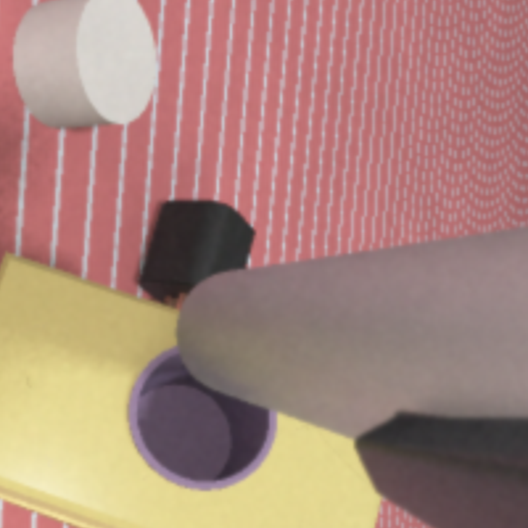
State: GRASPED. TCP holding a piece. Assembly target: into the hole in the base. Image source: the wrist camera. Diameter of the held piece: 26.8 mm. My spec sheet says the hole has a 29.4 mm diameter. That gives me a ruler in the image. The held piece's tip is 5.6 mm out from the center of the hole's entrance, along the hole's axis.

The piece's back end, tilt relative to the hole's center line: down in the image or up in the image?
Down
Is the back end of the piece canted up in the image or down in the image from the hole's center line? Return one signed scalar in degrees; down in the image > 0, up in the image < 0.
16
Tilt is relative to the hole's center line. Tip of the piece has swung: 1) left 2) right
1
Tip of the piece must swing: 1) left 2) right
2
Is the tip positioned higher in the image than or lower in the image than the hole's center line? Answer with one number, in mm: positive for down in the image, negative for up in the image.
-17
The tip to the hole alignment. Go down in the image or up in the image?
Down
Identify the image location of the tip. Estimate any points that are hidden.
(235, 332)
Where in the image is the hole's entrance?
(203, 414)
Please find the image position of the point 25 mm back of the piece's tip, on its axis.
(277, 336)
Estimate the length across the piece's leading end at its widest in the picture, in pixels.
122
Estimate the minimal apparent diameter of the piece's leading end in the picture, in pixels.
118
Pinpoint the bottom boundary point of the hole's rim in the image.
(205, 481)
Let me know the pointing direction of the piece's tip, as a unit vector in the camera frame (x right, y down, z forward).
[-0.12, -0.03, 0.99]
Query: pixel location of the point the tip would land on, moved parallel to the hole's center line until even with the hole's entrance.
(230, 338)
